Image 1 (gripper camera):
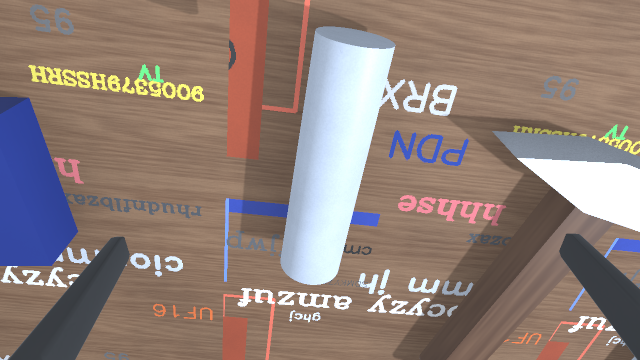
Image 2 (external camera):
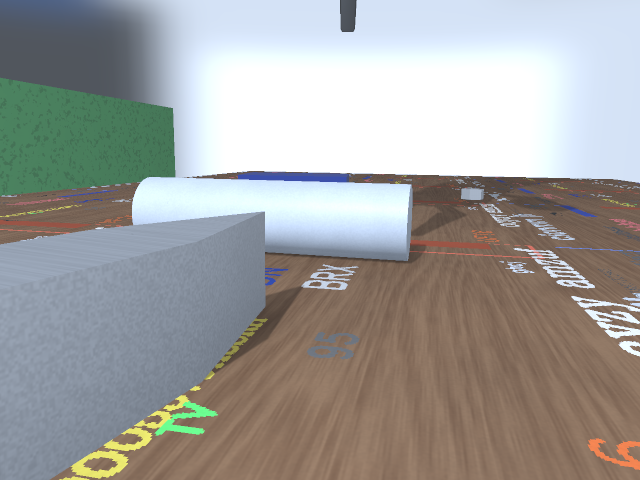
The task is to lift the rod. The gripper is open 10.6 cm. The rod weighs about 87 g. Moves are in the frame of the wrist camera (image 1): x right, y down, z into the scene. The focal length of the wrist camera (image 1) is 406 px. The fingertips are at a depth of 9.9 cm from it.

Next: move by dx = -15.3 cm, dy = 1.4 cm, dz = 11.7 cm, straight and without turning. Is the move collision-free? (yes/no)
no
